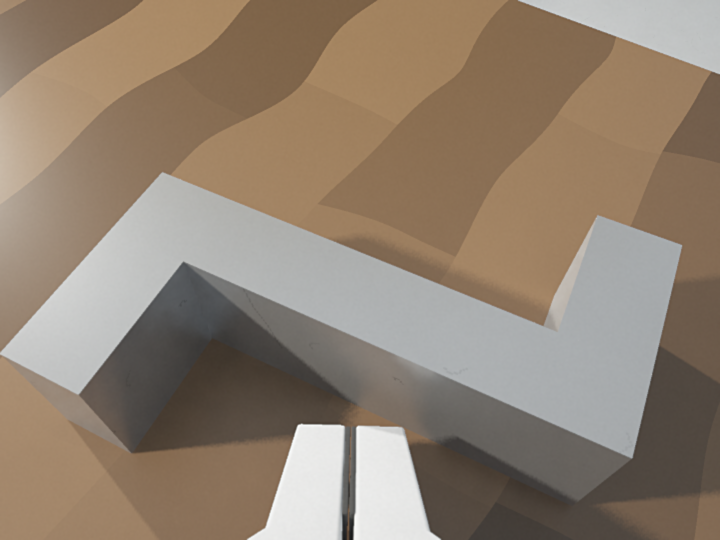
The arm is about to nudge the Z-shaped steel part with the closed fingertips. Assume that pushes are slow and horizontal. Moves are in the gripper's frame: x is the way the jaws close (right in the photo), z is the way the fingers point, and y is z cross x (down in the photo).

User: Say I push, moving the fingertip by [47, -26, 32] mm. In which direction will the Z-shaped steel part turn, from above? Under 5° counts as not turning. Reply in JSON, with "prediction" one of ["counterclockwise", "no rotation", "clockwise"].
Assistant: {"prediction": "counterclockwise"}
